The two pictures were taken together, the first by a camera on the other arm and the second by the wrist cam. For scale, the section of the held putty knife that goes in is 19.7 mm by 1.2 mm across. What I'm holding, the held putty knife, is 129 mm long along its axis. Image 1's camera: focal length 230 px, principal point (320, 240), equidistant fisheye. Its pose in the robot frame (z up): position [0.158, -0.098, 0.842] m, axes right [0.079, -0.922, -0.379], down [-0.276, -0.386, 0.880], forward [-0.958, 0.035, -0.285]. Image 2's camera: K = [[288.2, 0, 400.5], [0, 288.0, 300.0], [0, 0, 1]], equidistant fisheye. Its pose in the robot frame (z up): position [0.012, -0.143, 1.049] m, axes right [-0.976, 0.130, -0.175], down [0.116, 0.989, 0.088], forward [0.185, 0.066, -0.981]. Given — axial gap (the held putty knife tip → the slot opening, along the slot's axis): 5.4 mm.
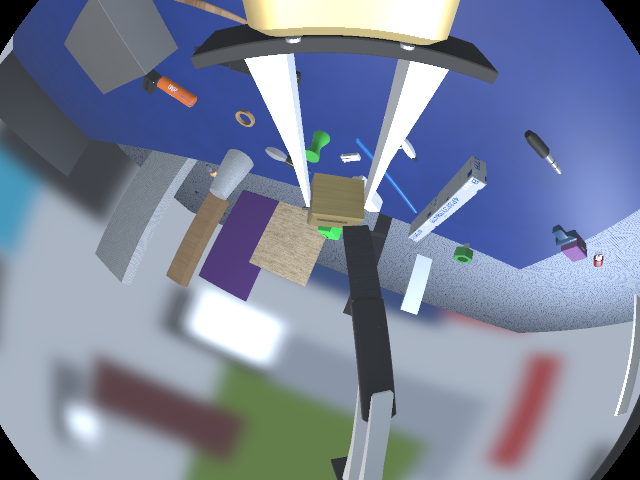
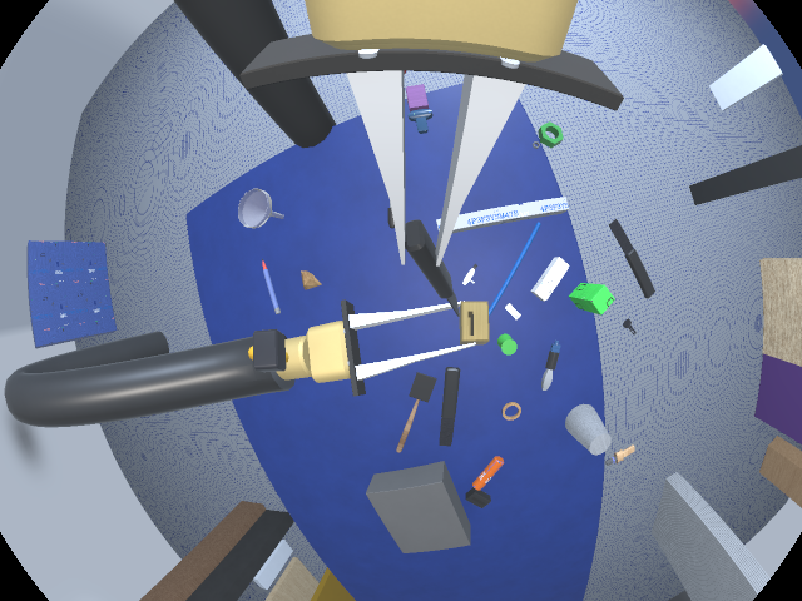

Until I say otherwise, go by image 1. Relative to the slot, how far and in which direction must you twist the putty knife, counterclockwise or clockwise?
Twist it 7° clockwise.
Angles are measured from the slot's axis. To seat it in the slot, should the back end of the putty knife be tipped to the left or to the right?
left
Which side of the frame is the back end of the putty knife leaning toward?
Right
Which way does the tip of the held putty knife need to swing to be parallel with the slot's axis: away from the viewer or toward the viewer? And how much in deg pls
toward, 12°
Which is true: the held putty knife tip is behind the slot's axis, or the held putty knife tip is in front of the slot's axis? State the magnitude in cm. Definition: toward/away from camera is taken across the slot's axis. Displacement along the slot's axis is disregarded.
in front, 0.85 cm
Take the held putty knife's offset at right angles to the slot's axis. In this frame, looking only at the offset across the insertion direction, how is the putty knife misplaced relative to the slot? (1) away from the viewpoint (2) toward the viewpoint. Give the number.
2
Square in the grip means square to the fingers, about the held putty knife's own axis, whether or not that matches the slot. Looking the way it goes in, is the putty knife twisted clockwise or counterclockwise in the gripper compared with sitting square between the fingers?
It's twisted counterclockwise in the gripper.
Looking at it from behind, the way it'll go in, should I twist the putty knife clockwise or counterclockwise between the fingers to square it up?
clockwise
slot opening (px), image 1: (332, 221)
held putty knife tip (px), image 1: (355, 225)
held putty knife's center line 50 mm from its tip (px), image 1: (366, 296)
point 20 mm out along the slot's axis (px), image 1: (330, 247)
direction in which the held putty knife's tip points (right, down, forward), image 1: [-0.08, -0.91, 0.42]
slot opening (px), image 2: (470, 323)
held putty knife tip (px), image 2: (457, 307)
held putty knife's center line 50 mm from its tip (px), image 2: (445, 287)
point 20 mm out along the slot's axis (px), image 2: (473, 319)
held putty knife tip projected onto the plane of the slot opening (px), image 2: (457, 309)
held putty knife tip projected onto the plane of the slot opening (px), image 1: (355, 218)
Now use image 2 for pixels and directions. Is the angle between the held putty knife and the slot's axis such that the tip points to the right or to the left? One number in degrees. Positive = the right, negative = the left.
+13
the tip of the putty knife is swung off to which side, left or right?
right
